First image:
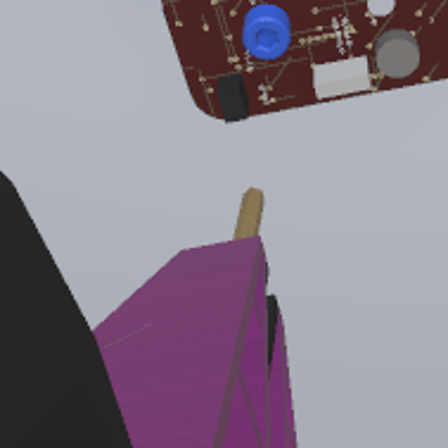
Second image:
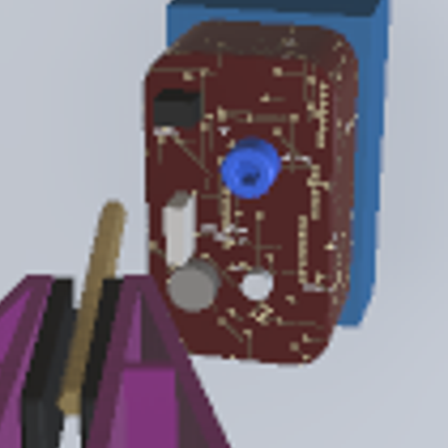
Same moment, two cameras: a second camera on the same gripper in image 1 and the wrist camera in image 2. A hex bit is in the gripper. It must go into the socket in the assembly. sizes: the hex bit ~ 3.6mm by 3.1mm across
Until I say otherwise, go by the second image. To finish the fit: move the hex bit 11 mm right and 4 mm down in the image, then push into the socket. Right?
No. Swing the hex bit's rear end 14° left, pivoting on its tip. Then make that move, and slide it straight in.
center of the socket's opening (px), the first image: [266, 40]
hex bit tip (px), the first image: [254, 196]
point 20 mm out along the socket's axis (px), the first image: [264, 100]
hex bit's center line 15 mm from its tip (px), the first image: [246, 235]
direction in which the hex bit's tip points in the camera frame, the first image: [0.00, -0.43, 0.90]
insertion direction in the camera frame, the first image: [-0.04, -0.63, 0.78]
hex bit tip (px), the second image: [113, 211]
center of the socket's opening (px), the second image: [245, 173]
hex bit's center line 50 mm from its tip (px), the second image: [75, 396]
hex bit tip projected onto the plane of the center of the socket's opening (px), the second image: [173, 141]
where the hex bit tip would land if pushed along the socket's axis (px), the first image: [258, 100]
